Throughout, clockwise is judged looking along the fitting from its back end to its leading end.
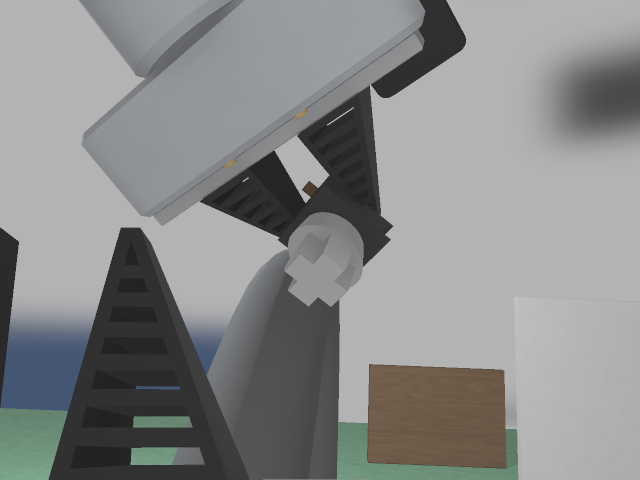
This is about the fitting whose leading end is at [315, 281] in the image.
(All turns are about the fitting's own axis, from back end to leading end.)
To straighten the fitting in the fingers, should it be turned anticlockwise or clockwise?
anticlockwise
